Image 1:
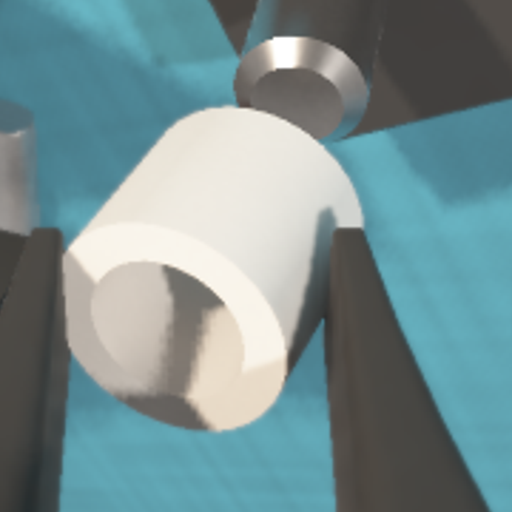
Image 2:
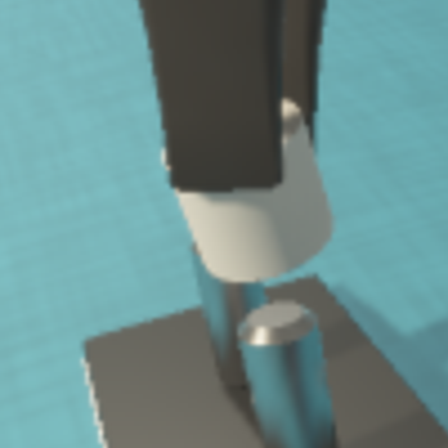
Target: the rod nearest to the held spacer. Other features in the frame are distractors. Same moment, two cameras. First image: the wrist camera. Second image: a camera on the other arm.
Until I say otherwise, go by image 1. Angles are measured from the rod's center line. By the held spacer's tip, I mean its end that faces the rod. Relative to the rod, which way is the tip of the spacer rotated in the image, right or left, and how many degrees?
Right, 13 degrees
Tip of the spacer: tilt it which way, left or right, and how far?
13° to the left
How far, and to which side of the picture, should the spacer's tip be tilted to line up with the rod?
13° to the left
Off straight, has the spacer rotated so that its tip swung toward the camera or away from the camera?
Away from the camera
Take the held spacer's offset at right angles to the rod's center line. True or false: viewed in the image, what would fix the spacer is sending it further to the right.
True
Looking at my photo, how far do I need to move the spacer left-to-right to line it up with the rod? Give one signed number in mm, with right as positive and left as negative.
+1.3 mm
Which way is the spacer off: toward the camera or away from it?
Away from the camera, 1.9 mm.
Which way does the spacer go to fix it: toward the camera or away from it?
Toward the camera, 1.9 mm.
